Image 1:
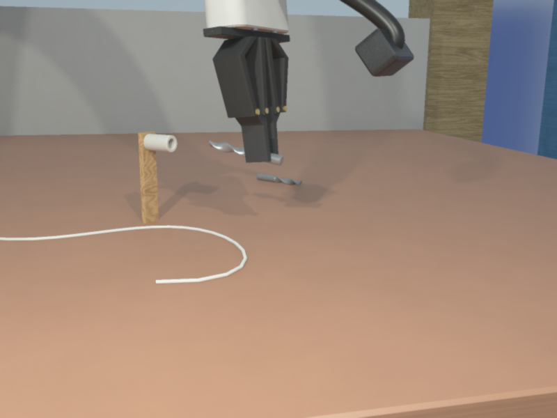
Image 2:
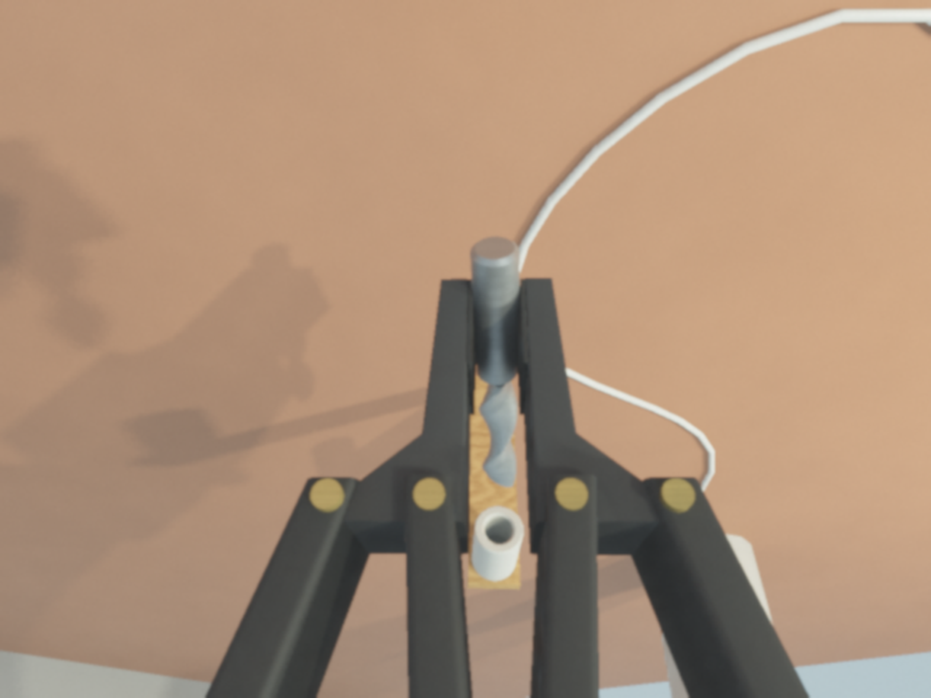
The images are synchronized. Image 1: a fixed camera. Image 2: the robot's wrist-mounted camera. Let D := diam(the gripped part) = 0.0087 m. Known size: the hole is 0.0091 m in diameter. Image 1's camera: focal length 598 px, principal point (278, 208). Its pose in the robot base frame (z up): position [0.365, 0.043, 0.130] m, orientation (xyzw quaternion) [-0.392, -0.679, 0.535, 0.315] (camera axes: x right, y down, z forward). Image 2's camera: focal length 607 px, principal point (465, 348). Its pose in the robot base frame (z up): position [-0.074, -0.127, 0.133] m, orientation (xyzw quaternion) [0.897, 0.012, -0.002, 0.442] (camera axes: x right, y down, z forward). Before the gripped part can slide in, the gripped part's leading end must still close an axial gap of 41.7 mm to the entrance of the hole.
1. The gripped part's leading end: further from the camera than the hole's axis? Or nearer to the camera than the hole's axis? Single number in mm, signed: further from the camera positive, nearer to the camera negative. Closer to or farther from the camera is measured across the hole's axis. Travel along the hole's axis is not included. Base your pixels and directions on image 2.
-3.0

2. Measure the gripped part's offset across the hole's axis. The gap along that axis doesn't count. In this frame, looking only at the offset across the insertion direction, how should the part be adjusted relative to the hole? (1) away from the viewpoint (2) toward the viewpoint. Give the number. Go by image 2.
1

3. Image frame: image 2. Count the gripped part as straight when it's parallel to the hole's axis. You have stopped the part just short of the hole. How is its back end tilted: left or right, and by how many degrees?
Left, 5.4°

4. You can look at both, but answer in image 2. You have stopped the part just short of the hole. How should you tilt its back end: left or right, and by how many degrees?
Right, 5.4°

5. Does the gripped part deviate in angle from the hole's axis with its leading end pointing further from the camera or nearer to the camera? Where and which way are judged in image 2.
nearer

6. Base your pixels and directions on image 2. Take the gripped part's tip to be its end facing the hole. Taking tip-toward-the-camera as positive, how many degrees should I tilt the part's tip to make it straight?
-7.4 degrees
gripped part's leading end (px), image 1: (210, 143)
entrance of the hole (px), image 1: (172, 143)
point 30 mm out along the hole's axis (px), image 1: (198, 146)
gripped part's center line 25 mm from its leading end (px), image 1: (235, 149)
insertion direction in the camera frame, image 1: [-0.87, -0.12, 0.48]
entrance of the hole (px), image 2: (498, 528)
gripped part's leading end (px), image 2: (499, 477)
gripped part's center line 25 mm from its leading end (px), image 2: (498, 414)
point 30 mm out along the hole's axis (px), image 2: (505, 487)
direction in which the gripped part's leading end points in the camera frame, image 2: [0.05, 0.72, 0.70]
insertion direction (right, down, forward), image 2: [-0.02, 0.61, 0.79]
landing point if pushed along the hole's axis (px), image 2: (490, 536)
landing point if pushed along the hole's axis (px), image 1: (173, 140)

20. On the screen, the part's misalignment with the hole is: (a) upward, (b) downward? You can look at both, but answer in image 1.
(a) upward

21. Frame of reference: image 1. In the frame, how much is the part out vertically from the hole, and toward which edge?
2.9 mm, toward the top edge
